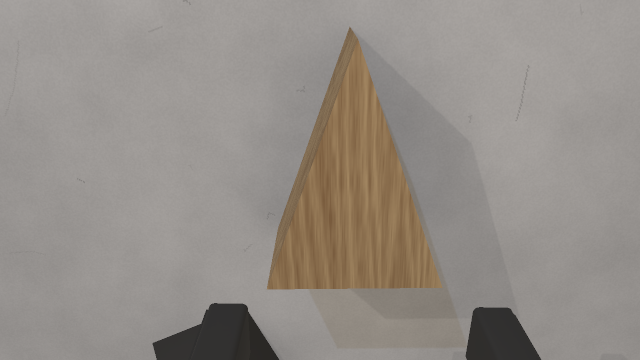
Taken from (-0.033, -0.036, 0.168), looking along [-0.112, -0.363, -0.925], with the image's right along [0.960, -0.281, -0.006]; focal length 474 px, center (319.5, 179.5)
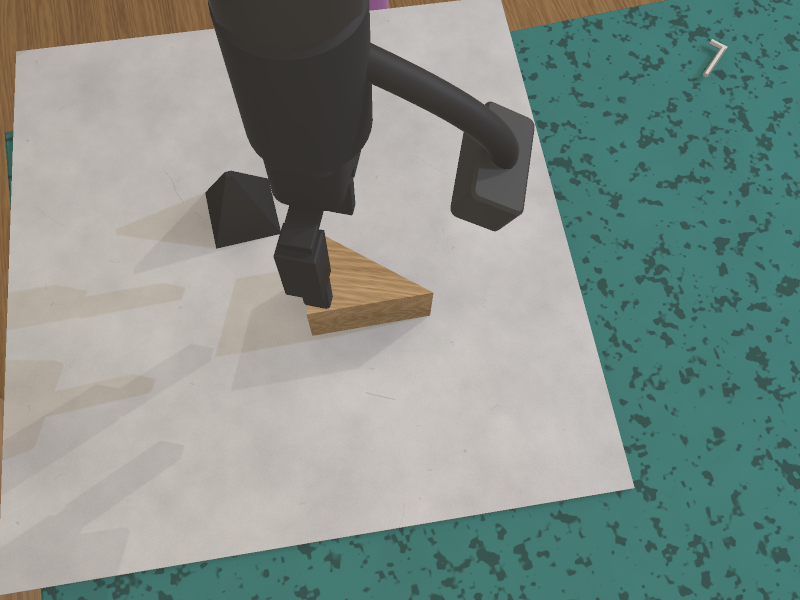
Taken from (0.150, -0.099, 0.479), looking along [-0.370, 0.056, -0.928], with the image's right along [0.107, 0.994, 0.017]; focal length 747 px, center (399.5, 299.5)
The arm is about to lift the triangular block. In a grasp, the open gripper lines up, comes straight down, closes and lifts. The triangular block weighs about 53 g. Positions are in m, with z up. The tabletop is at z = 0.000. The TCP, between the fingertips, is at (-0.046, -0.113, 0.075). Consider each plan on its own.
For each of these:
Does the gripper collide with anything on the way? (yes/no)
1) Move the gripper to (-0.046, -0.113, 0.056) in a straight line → no
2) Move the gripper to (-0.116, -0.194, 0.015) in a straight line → yes
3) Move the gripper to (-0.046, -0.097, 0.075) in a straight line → no
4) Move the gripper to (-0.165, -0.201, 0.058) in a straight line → no
